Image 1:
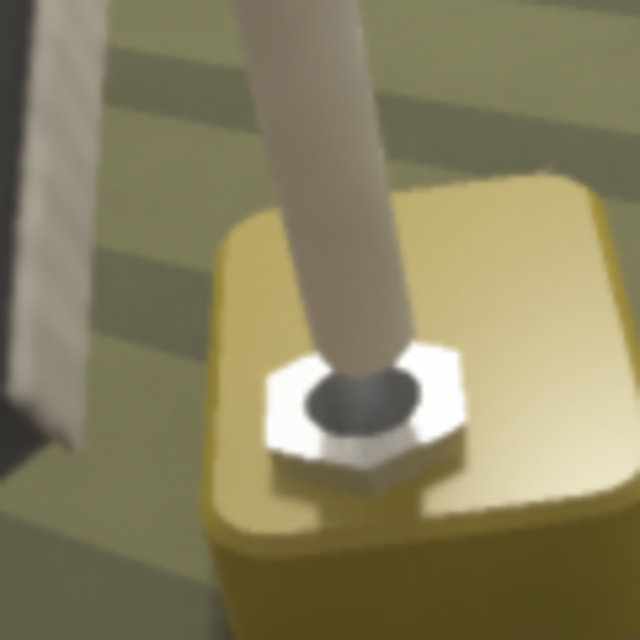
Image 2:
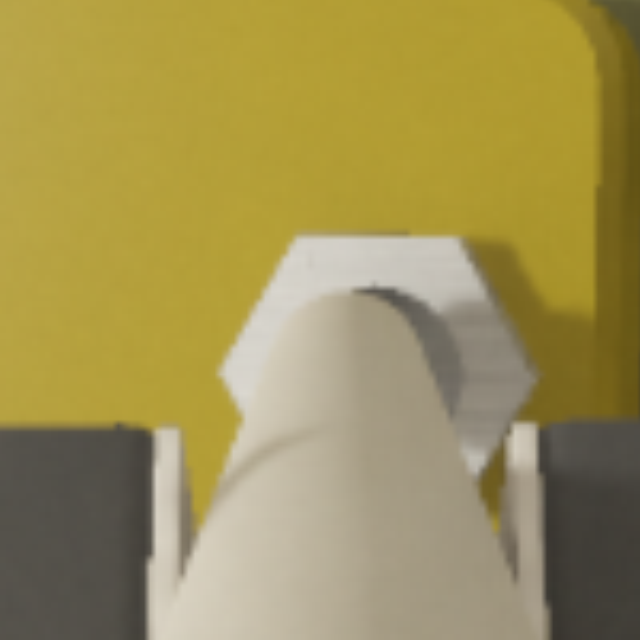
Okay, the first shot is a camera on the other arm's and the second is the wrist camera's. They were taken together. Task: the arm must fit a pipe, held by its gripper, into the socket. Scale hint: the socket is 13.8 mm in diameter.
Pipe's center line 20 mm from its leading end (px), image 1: (336, 207)
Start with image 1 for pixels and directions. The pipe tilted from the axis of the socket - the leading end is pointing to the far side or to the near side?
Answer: Far side
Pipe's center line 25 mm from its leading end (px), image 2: (346, 404)
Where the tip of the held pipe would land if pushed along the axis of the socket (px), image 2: (369, 359)
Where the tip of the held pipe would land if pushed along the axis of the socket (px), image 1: (374, 395)
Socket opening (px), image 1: (363, 398)
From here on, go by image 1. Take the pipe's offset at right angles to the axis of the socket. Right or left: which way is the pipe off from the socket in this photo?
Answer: It's off to the right.
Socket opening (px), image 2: (374, 375)
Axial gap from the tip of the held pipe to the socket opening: 8.3 mm
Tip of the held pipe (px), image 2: (346, 368)
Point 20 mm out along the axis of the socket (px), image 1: (336, 250)
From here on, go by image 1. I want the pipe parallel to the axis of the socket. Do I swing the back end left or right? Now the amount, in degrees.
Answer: Right, 1.4°
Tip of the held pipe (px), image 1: (363, 335)
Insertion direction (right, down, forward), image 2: [0.19, -0.15, 0.97]
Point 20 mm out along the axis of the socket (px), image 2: (314, 400)
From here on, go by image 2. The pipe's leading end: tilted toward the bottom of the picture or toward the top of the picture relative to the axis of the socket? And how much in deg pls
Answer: Up, 0.6°
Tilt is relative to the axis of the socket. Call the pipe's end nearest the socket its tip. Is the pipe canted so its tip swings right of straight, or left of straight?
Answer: Left
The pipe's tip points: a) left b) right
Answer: a
